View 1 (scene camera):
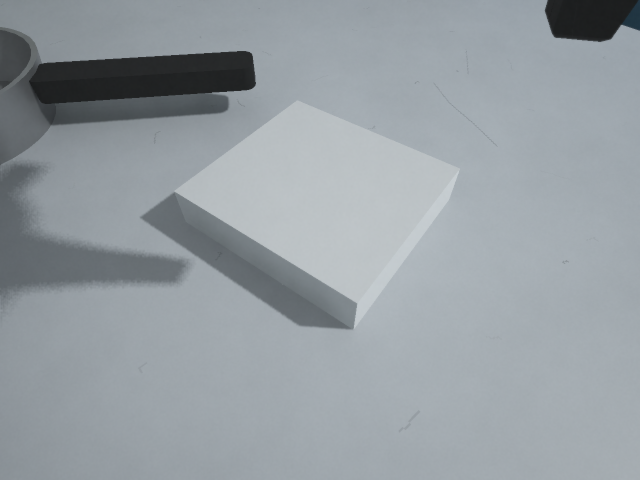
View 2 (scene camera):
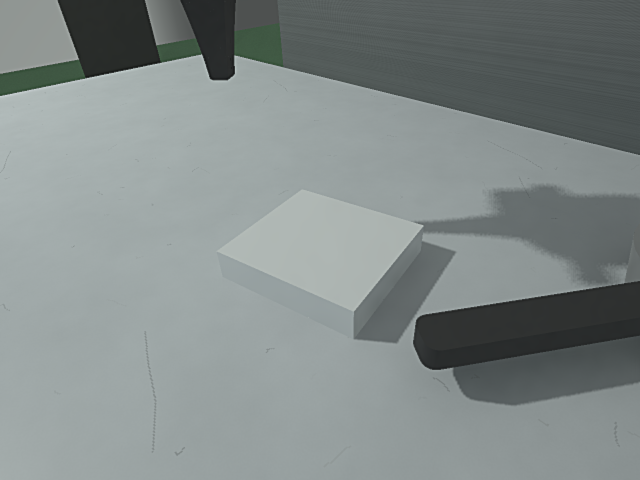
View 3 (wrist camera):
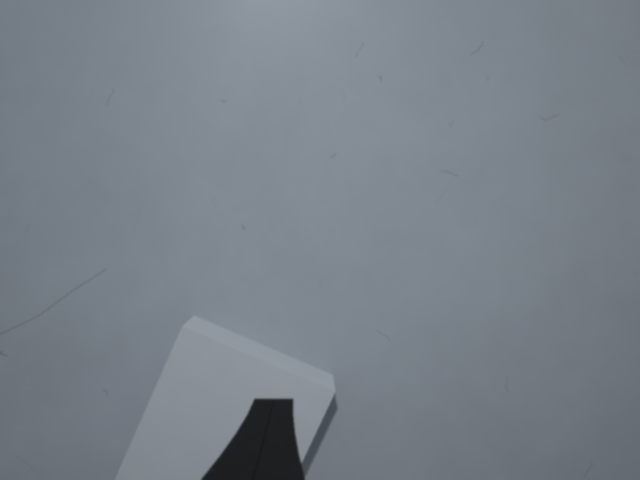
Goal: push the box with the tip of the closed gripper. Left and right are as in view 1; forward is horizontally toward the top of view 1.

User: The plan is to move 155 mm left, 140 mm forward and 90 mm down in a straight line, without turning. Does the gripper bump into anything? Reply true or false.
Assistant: true
